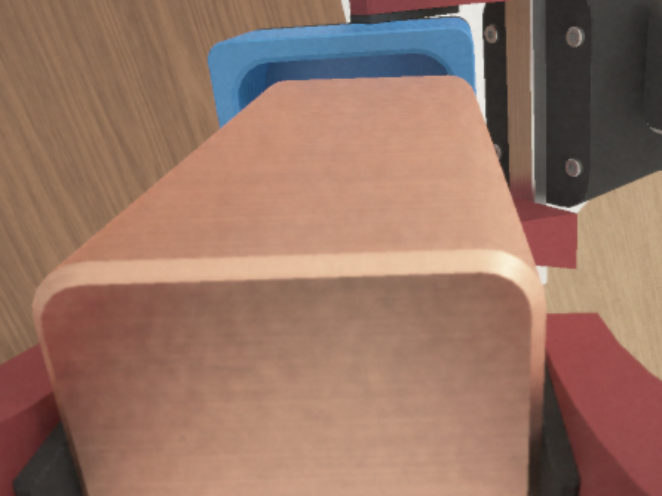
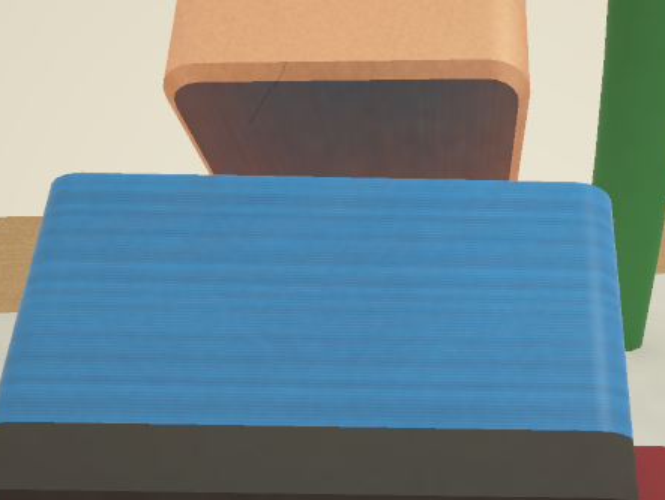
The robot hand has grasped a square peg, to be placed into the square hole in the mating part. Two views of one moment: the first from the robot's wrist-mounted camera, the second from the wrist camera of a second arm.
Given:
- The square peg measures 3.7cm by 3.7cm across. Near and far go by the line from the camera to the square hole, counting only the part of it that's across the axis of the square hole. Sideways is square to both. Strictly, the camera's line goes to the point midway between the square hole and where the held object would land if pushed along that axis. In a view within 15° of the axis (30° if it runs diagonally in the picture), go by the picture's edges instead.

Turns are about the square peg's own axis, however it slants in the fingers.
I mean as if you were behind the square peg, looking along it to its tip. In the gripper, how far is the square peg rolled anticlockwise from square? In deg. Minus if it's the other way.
+2

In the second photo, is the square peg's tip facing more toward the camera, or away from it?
toward
